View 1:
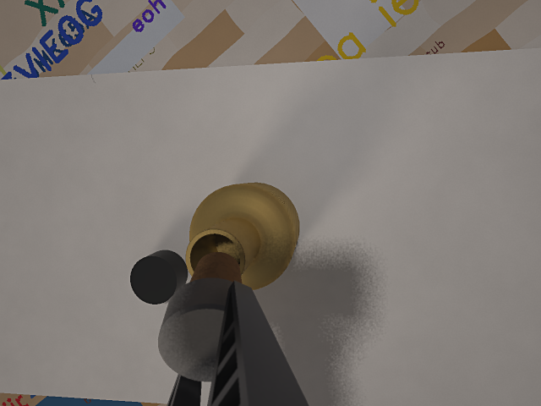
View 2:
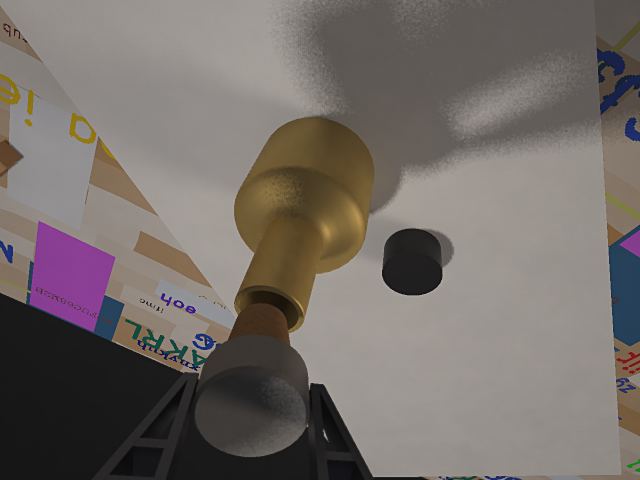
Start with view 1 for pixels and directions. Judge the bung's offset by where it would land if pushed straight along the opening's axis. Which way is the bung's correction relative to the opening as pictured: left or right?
Left
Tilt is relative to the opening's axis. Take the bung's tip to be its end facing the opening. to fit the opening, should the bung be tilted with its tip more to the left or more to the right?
right
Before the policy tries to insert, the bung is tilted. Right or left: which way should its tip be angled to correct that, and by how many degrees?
Right, 11 degrees
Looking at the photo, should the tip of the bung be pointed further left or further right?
It should be pointed further right.
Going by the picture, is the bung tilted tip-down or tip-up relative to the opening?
tip-up
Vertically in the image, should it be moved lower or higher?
Higher
